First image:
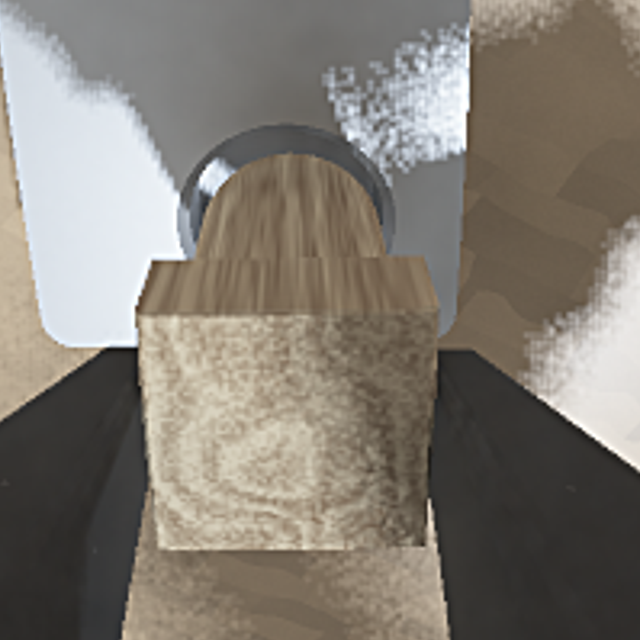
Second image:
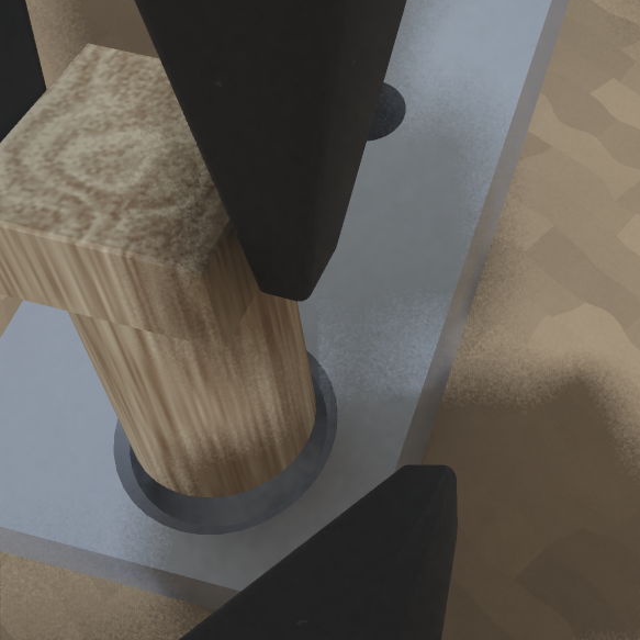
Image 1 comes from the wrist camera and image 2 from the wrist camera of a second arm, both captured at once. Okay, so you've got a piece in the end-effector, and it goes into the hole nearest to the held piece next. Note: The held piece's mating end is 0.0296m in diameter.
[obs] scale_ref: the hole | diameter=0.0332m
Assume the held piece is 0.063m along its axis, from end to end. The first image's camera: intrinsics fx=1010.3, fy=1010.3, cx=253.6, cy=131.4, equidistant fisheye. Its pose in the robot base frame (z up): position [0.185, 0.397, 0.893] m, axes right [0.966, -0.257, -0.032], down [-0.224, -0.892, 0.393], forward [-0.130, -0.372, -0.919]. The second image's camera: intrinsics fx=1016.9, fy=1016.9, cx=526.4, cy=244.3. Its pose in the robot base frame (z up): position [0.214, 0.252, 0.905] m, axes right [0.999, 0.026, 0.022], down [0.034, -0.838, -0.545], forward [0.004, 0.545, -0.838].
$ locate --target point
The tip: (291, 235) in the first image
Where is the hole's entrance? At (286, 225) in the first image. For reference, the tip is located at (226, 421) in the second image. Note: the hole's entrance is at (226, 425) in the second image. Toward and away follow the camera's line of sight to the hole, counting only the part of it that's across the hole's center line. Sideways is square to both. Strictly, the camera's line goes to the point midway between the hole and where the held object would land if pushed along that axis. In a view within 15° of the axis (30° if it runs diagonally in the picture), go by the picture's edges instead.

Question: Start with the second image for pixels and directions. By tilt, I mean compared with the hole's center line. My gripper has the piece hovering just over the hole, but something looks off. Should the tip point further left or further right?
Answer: Further right.

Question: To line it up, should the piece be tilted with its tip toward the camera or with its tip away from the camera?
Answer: Tilt it 5° with its tip away from the camera.

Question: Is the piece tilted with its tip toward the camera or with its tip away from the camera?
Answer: It's tilted 5° with its tip toward the camera.

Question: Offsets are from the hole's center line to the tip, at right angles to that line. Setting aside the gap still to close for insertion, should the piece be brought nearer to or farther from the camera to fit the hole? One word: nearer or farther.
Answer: farther
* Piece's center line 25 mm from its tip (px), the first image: (290, 297)
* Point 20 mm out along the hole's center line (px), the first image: (285, 288)
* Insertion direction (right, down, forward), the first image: [0.03, -0.39, 0.92]
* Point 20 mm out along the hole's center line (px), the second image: (197, 373)
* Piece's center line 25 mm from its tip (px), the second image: (198, 333)
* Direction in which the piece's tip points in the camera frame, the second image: [-0.06, 0.65, 0.75]
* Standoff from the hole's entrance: 2.9 mm
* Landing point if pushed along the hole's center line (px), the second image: (230, 428)
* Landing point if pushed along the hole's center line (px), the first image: (291, 227)

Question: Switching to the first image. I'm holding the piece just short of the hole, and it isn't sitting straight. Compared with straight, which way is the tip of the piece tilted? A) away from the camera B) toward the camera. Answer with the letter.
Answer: A

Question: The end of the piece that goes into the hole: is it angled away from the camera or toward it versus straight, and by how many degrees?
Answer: Away from the camera, 8°
